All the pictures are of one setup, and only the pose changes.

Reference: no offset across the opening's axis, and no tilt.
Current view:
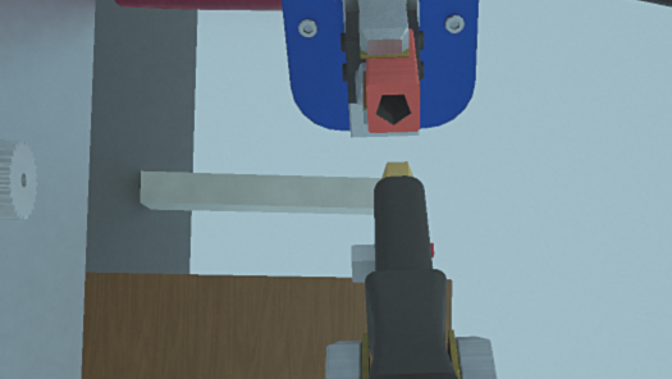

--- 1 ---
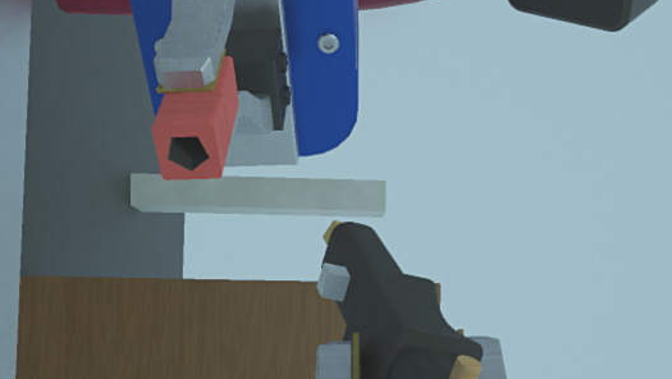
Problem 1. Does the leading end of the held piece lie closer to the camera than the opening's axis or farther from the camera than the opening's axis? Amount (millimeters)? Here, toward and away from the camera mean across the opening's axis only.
farther, 10 mm
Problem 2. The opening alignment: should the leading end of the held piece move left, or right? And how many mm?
left, 25 mm
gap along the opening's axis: 1 mm
